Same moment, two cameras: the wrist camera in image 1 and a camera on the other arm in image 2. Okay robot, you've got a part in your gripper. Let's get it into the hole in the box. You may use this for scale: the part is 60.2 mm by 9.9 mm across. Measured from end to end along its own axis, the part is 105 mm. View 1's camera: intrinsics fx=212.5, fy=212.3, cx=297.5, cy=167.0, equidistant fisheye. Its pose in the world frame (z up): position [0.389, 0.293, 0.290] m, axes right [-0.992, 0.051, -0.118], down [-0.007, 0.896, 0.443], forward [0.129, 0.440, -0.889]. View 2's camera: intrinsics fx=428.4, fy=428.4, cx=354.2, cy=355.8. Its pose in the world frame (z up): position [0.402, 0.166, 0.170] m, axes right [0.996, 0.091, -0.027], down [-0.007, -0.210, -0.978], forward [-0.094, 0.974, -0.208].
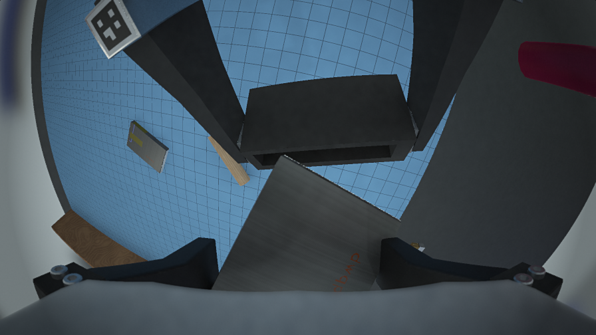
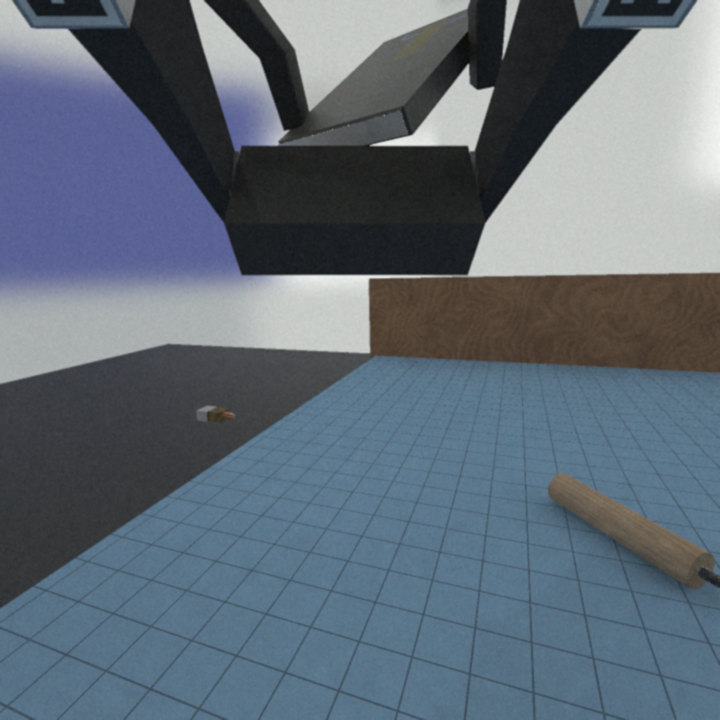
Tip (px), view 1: (344, 191)
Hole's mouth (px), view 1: (324, 155)
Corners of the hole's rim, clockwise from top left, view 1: (252, 155), (397, 144), (391, 157), (262, 165)
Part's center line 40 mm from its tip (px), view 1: (301, 277)
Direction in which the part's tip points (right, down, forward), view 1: [0.45, -0.87, 0.21]
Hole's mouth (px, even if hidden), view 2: (359, 172)
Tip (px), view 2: (337, 140)
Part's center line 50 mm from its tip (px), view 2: (392, 81)
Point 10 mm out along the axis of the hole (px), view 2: (359, 155)
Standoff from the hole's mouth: 17.3 mm
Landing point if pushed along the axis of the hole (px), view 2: (336, 169)
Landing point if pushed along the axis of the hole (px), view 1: (342, 153)
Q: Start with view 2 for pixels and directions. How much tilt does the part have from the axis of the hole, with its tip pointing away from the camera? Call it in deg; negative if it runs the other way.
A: -1.2
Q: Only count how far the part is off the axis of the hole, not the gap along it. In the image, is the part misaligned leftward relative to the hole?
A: Yes
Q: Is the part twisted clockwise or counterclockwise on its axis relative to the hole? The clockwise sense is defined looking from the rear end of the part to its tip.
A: Clockwise
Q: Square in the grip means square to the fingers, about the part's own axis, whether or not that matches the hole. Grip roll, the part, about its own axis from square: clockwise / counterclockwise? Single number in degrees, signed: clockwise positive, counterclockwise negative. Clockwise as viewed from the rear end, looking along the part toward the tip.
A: 13.6
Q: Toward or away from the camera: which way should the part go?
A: Away from the camera
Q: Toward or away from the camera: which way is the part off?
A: Toward the camera
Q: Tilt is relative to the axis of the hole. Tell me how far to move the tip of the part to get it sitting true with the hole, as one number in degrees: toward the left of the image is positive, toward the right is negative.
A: -27.3°
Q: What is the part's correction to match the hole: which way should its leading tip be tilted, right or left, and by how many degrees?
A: Right, 27.3 degrees
